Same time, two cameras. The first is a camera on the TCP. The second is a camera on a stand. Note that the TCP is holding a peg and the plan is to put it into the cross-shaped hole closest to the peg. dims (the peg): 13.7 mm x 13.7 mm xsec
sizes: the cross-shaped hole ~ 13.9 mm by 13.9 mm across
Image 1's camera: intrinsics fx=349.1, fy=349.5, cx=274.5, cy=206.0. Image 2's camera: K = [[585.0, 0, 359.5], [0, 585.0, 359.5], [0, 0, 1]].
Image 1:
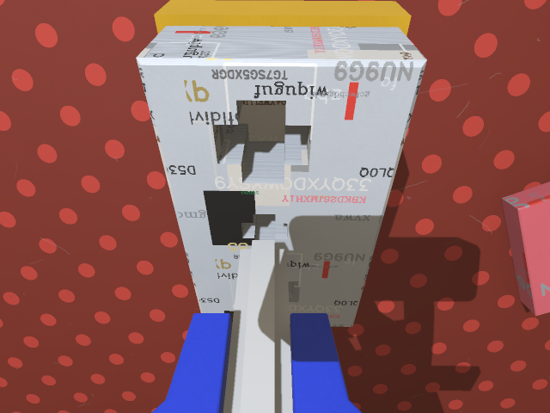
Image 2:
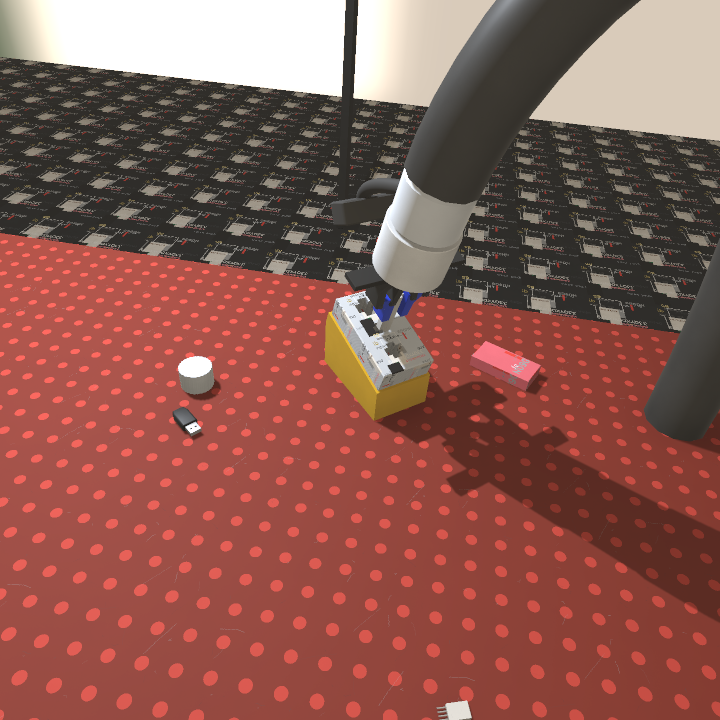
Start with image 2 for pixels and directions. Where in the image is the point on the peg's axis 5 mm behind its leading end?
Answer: (384, 323)
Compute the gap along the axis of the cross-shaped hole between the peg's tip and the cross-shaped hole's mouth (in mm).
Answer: 7 mm
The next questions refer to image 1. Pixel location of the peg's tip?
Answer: (263, 256)
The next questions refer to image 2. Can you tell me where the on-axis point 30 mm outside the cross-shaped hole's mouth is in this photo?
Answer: (387, 309)
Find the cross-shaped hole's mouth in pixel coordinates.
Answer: (379, 327)
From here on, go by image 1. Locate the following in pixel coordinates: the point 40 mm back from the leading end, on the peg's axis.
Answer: (259, 398)
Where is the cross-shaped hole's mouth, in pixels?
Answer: (264, 230)
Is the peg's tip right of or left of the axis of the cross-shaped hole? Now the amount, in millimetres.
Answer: 0 mm
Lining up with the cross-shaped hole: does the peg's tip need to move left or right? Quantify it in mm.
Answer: 0 mm
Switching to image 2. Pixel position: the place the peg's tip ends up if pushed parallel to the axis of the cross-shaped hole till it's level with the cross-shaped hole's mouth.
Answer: (381, 330)
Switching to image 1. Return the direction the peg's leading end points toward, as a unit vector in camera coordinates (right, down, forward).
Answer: [0.00, -0.64, 0.77]
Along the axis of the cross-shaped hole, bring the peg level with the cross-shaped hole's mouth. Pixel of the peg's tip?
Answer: (264, 239)
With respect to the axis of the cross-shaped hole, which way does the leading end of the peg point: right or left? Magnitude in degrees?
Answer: Left, 1 degree
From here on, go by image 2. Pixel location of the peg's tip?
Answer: (383, 326)
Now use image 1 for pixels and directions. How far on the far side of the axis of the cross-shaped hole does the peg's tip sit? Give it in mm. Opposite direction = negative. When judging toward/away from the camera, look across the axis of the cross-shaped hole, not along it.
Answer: 4
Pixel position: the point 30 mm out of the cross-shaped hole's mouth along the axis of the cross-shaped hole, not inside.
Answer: (258, 319)
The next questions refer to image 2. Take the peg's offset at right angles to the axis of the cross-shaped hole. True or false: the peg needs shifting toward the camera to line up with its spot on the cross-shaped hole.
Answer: False
